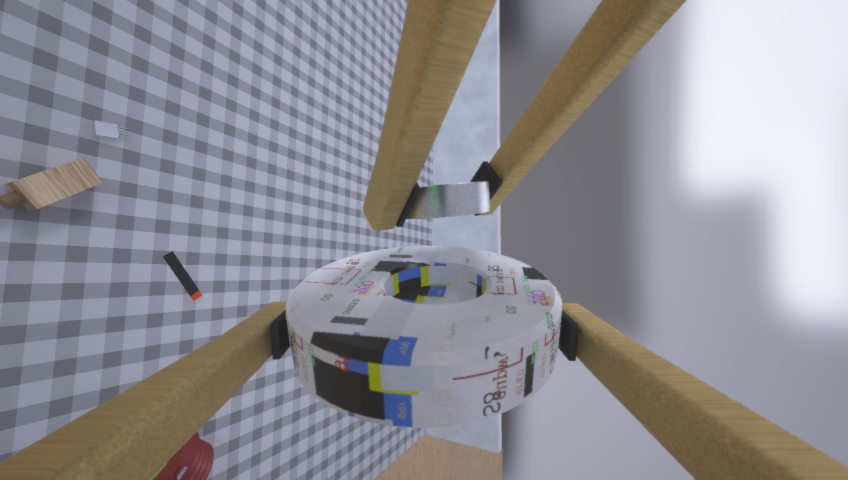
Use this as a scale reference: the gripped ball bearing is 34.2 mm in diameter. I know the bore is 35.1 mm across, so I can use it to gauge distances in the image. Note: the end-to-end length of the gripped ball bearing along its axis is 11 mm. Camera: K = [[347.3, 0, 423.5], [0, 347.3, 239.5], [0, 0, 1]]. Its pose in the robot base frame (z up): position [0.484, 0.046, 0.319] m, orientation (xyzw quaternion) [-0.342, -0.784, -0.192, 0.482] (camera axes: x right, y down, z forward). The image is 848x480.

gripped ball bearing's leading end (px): x=443, y=213
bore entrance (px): x=435, y=280
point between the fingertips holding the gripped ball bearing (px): x=434, y=210
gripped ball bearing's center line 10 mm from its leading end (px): x=441, y=186
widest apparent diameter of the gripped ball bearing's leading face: 92 px
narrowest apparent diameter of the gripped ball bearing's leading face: 6 px
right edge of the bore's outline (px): x=487, y=280
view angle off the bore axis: 68 degrees
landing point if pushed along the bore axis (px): x=443, y=263
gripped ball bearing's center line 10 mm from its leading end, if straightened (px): x=443, y=186
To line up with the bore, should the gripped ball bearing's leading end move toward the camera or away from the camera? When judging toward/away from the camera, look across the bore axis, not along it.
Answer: toward
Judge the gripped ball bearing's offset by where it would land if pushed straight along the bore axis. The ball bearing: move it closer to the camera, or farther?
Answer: Closer
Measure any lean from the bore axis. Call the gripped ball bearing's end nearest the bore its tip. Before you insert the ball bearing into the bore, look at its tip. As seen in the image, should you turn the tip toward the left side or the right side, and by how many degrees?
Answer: The left side, 4 degrees
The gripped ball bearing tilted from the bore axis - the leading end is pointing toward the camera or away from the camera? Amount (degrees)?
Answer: toward, 7 degrees
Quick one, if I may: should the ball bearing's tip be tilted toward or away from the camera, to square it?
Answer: Away
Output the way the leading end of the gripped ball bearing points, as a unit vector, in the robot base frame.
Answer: [0.60, 0.80, -0.02]
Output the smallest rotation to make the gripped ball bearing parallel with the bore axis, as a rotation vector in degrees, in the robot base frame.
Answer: [-5, 4, 5]
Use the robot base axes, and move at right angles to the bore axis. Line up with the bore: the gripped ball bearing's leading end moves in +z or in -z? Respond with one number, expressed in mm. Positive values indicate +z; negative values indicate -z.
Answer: 4
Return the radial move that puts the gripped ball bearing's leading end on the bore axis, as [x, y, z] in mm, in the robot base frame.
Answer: [14.8, -8.5, 4.3]
